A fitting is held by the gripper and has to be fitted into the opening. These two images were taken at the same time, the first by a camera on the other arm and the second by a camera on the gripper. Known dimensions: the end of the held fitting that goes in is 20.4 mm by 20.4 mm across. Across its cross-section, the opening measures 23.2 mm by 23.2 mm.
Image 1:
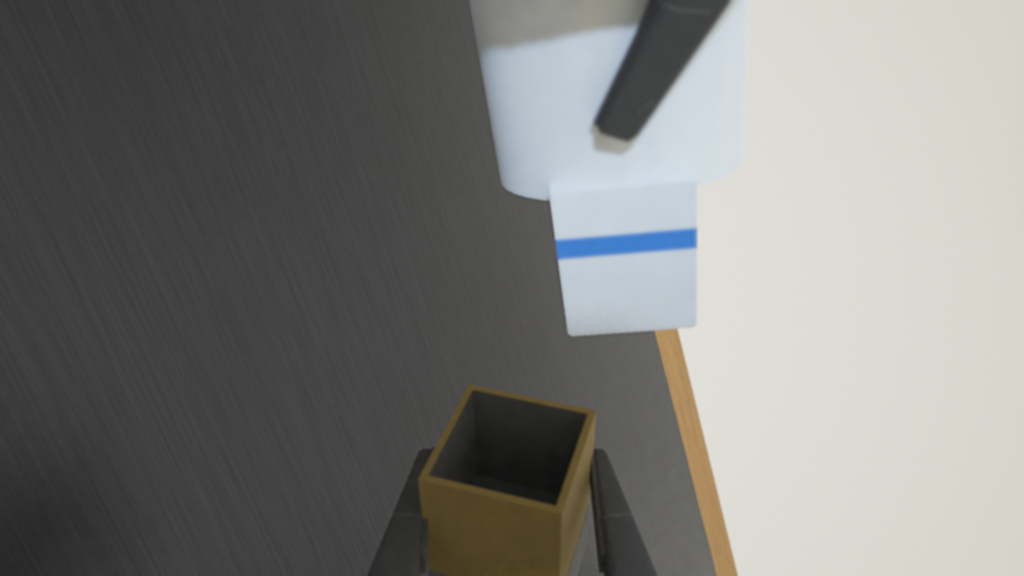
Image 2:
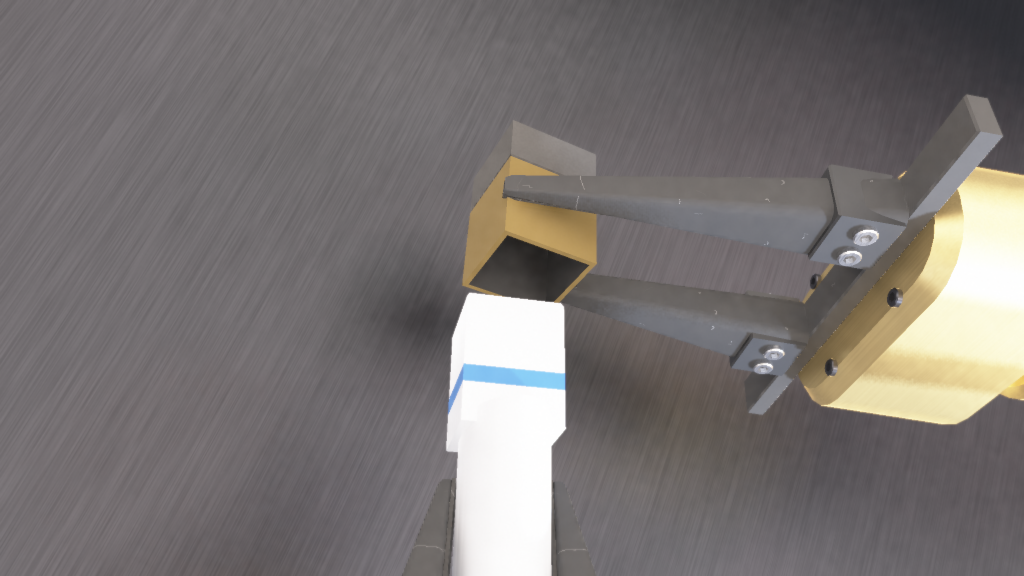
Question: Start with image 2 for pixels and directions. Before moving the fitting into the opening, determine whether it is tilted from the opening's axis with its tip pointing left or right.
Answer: Left

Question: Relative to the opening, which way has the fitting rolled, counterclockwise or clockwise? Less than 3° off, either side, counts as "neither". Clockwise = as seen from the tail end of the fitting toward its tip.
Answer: Counterclockwise

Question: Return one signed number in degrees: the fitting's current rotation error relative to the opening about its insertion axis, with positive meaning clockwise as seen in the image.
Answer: -14.2

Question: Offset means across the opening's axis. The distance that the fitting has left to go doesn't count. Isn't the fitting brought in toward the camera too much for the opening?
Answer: Yes

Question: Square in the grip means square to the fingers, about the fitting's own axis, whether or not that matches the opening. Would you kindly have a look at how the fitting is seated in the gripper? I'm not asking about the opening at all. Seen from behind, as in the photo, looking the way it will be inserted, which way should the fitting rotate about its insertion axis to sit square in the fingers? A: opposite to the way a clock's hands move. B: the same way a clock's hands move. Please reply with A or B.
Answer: A

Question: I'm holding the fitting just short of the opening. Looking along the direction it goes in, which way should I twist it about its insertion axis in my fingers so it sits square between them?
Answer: Counterclockwise

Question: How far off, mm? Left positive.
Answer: 4.5 mm

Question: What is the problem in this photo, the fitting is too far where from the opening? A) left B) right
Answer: A

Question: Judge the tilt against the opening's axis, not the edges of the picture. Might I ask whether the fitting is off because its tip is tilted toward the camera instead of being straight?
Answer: Yes
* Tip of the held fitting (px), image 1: [628, 293]
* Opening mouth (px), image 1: [511, 443]
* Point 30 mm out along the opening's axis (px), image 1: [509, 311]
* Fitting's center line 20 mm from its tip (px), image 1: [621, 193]
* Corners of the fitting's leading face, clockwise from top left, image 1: [571, 263], [680, 255], [693, 327], [571, 336]
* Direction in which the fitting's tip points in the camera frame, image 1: [0.14, 0.77, 0.62]
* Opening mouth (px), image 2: [527, 274]
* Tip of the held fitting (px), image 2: [506, 318]
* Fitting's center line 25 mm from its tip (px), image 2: [503, 428]
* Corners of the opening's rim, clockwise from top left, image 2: [507, 235], [589, 265], [545, 310], [468, 284]
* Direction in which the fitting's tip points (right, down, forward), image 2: [0.02, -0.88, 0.47]
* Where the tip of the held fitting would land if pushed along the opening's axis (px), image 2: [513, 220]
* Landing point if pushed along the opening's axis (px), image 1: [617, 415]

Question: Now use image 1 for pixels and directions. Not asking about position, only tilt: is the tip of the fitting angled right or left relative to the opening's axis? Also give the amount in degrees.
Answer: Right, 7.3°

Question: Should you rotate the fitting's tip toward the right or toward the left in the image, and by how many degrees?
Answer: Toward the left, 7.3°
